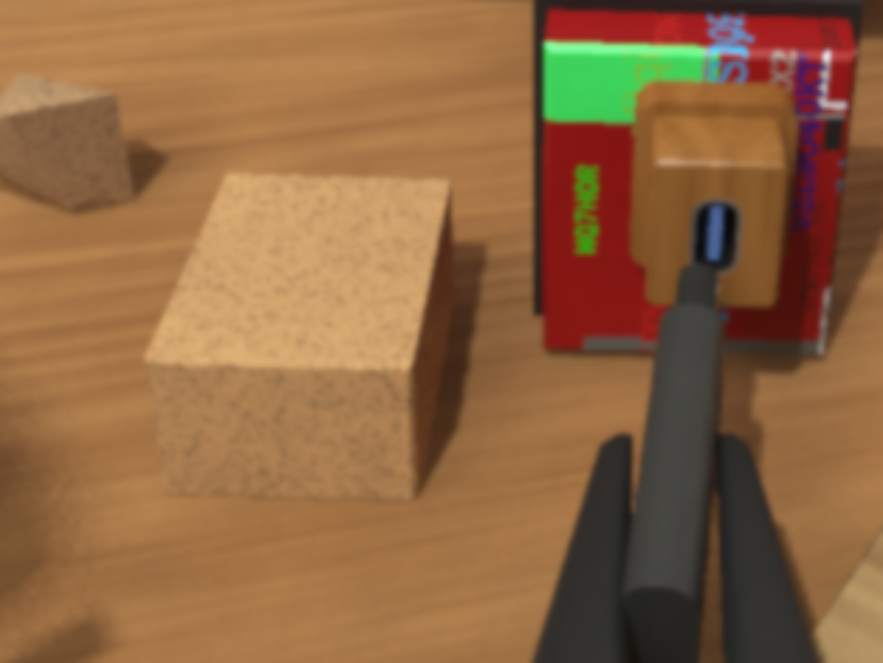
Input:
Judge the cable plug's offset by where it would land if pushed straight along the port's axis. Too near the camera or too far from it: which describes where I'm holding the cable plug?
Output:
Too far from it.
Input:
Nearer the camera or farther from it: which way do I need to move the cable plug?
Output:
Nearer the camera.
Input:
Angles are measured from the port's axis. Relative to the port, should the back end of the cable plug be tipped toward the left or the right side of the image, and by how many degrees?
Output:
Toward the right side, 7 degrees
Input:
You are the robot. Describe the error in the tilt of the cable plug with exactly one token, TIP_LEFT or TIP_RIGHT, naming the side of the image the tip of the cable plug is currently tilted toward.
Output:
TIP_RIGHT
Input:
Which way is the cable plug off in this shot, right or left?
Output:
It's off to the left.
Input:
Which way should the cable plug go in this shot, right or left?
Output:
It should go right.
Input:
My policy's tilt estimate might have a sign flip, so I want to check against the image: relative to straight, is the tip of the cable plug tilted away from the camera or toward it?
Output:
The tip is tilted toward the camera.
